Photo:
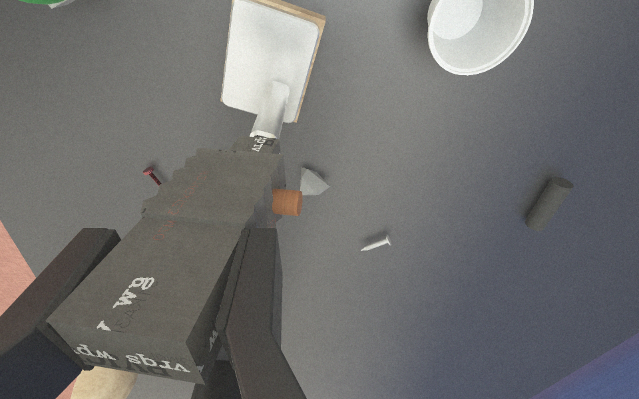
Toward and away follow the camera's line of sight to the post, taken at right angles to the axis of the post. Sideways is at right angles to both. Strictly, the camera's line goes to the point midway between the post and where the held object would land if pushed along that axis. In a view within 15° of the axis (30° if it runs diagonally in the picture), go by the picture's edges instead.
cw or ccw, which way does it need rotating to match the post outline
cw

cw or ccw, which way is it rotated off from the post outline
ccw

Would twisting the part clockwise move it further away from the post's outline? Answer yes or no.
No

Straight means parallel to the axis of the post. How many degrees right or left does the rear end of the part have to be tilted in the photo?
9° right.

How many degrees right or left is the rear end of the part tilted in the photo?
9° left.

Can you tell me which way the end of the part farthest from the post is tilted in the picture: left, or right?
Left
